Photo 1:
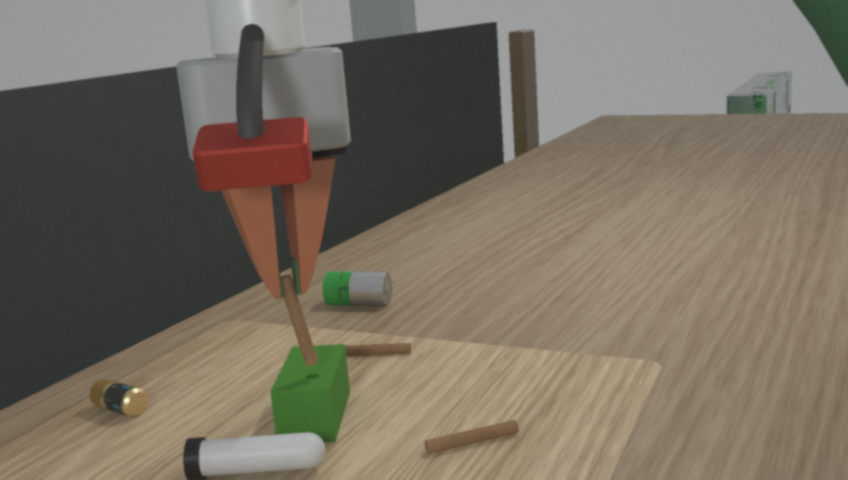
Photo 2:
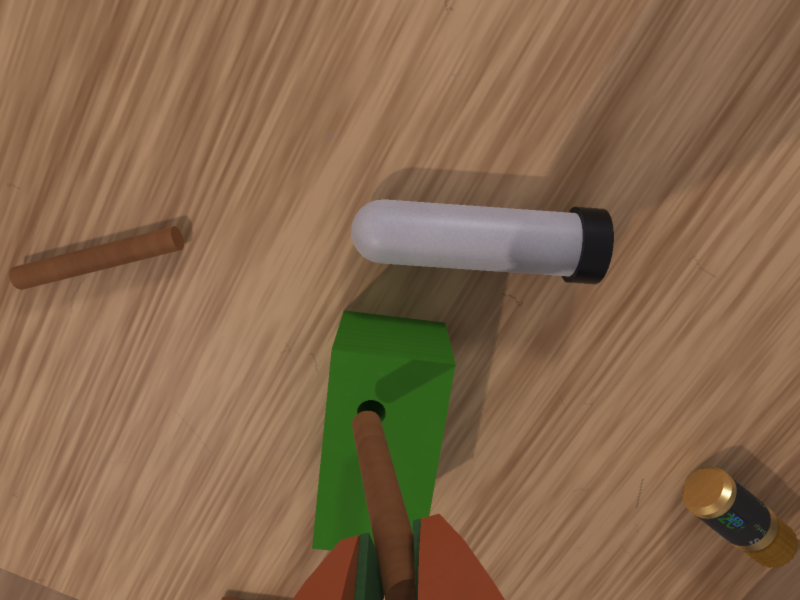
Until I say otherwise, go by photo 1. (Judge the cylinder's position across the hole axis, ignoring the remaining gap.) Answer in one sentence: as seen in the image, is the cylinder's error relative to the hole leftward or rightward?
Its error is rightward.
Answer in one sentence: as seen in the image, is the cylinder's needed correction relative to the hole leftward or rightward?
Its needed correction is leftward.
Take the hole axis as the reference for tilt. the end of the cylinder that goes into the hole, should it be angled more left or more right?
left
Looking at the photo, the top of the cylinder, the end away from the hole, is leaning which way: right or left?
left
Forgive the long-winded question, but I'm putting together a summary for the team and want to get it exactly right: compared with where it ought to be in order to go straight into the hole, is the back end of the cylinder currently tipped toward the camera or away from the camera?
Away
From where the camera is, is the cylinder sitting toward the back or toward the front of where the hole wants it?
front
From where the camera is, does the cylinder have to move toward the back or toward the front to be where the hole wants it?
back
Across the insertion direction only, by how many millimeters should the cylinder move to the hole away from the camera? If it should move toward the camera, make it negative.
+2.6 mm
